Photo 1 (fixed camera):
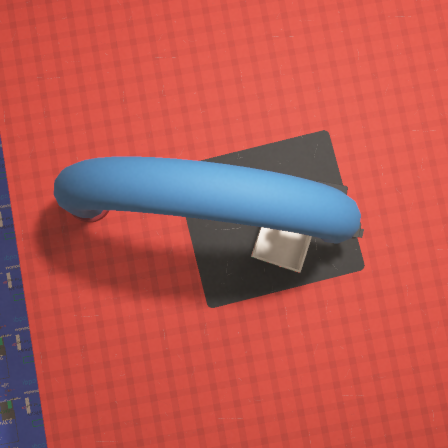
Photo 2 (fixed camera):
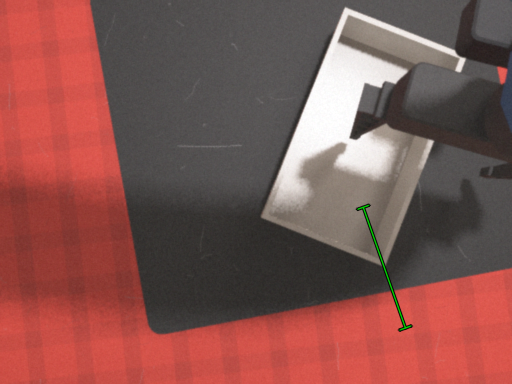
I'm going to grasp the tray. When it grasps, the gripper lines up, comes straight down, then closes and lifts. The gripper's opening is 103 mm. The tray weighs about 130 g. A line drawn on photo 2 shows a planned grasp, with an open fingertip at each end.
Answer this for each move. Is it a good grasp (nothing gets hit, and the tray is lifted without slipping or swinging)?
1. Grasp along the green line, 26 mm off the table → Yes
